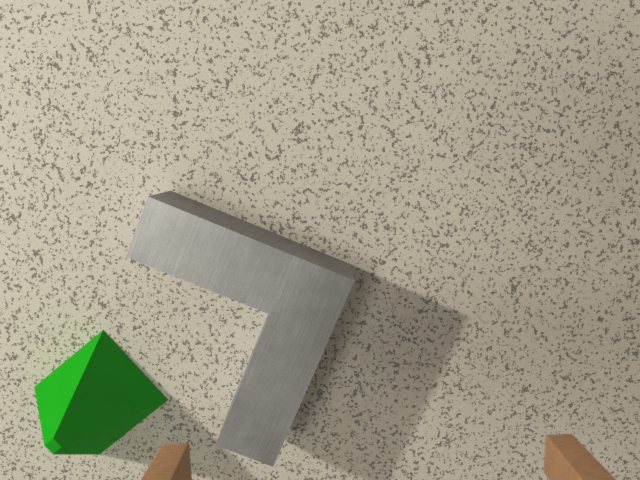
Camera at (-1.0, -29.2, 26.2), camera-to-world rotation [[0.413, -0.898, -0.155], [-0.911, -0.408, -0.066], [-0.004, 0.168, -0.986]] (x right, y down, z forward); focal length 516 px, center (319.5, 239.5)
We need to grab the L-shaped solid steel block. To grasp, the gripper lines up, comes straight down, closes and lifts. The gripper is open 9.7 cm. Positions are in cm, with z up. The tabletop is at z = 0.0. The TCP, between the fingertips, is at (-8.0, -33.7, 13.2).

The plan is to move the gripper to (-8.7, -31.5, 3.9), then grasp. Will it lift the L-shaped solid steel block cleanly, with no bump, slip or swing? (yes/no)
no

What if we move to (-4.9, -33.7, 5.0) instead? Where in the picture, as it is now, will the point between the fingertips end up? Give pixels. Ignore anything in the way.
(382, 282)

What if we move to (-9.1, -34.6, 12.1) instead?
(372, 477)

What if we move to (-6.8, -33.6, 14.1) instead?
(385, 436)

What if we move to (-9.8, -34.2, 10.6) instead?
(351, 462)

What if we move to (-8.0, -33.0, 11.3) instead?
(339, 412)

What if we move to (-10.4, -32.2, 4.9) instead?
(295, 378)
